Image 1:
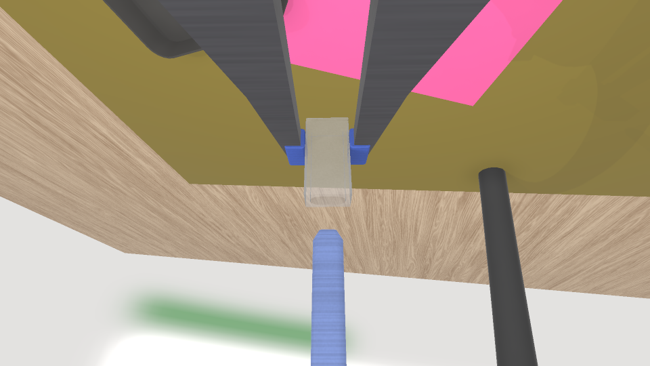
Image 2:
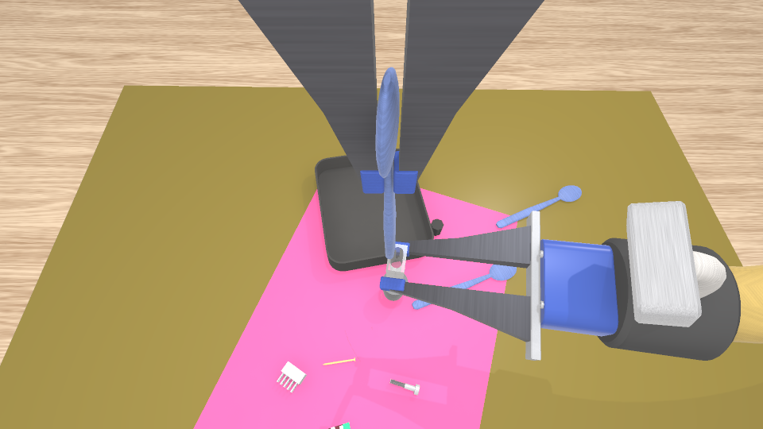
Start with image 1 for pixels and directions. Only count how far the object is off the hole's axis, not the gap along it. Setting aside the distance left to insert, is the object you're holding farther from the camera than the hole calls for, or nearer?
Farther
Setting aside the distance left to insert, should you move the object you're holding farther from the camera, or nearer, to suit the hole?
Nearer
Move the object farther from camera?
No
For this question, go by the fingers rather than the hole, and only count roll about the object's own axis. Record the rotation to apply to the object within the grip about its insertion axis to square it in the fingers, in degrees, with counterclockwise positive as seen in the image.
+8°
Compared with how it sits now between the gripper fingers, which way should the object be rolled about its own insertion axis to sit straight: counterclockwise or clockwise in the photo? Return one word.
counterclockwise
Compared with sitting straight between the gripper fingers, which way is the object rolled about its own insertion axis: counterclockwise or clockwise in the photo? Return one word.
clockwise
